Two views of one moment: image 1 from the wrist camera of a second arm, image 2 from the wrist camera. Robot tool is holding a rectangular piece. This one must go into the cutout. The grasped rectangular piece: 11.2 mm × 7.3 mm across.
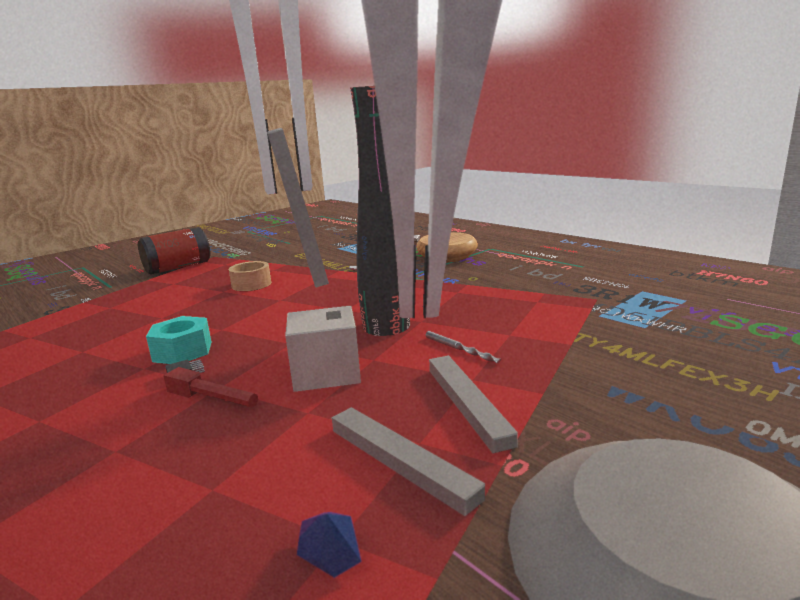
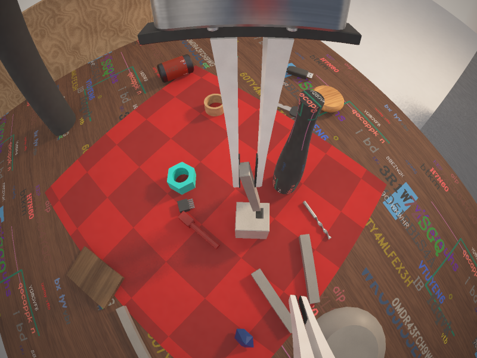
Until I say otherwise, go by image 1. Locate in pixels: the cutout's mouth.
(333,315)

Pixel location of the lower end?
(321,282)

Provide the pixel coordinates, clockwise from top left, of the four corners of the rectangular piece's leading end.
(314,281), (326,277), (328,284), (316,287)

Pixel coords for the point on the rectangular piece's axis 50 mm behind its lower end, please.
(292,189)

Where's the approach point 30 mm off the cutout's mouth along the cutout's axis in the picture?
(327,261)

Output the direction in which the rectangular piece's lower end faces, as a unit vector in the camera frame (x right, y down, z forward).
[0.22, 0.89, 0.40]

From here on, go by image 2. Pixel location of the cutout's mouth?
(259,213)

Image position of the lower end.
(256,205)

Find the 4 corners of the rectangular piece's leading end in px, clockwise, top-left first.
(253,201), (259,200), (260,210), (253,211)

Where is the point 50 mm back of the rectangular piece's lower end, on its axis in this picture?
(249,185)

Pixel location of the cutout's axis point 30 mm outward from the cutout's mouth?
(261,202)

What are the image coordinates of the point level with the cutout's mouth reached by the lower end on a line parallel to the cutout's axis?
(255,212)

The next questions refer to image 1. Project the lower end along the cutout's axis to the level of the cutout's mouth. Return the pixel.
(325,315)

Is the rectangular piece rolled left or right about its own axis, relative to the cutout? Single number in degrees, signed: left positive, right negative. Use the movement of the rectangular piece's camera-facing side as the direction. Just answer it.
-4

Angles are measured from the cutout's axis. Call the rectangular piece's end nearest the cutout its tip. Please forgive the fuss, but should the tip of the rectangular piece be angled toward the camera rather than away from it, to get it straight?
Yes

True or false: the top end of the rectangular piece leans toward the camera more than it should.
True

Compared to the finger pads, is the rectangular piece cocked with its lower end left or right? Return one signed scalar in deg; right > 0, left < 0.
10

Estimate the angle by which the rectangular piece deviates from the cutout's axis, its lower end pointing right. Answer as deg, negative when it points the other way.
10

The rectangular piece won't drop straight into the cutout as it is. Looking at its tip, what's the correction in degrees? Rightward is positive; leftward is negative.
-10°

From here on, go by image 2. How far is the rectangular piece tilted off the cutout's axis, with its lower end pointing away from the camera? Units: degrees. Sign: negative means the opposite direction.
4

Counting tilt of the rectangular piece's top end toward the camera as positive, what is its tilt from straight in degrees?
4°

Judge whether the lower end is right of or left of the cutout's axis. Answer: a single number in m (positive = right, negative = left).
-0.0044

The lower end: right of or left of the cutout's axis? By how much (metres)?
left, 0.0044 m
